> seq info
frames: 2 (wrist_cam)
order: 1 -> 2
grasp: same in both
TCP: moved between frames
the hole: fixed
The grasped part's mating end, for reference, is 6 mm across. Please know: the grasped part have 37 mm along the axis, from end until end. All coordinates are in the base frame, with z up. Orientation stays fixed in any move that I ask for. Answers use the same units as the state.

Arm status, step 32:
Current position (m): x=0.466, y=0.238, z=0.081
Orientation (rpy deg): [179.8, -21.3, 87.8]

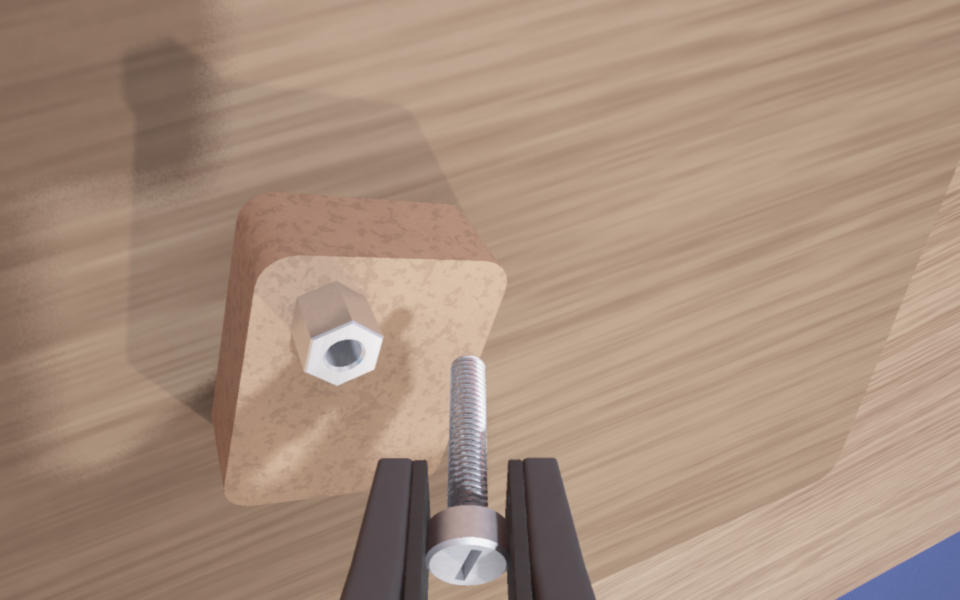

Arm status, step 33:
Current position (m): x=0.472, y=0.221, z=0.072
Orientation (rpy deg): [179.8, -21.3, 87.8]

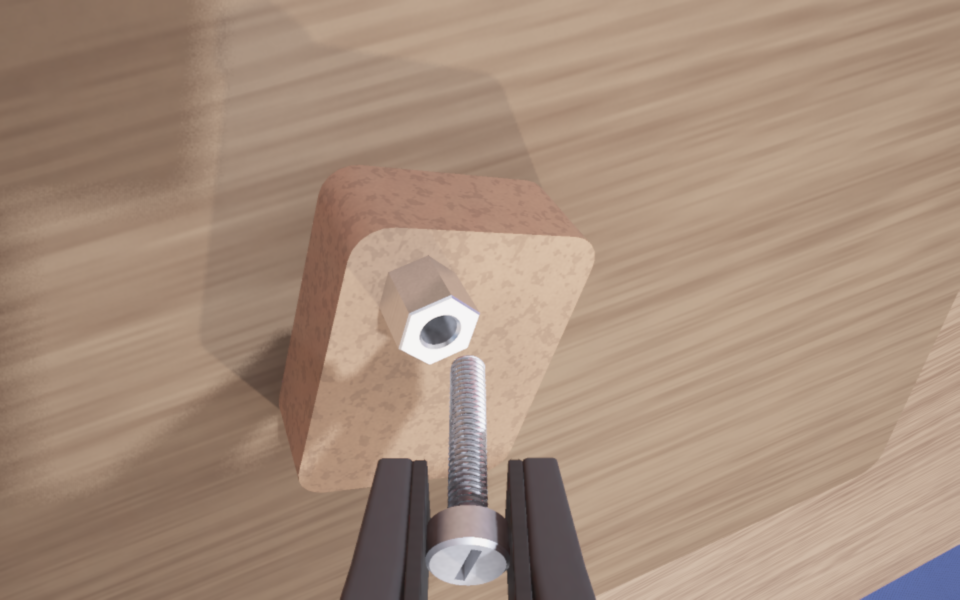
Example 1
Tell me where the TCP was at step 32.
x=0.466, y=0.238, z=0.081
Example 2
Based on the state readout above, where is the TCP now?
x=0.472, y=0.221, z=0.072
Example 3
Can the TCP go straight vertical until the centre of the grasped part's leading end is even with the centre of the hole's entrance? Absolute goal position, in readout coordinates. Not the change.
x=0.472, y=0.221, z=0.060
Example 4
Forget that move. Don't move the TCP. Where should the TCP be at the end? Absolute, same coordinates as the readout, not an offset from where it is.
x=0.472, y=0.221, z=0.072
